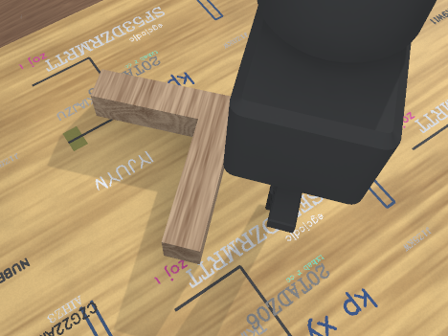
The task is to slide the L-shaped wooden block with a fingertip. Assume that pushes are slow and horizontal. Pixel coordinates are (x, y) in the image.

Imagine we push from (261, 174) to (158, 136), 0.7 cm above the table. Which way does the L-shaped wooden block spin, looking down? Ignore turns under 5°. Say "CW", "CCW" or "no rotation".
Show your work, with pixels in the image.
In the image, it goes mostly left.
The center of mass is at (180, 144).
The push's line passes through the center of mass.
Pushing left, through the center of mass, slides it with almost no turn.
Answer: no rotation
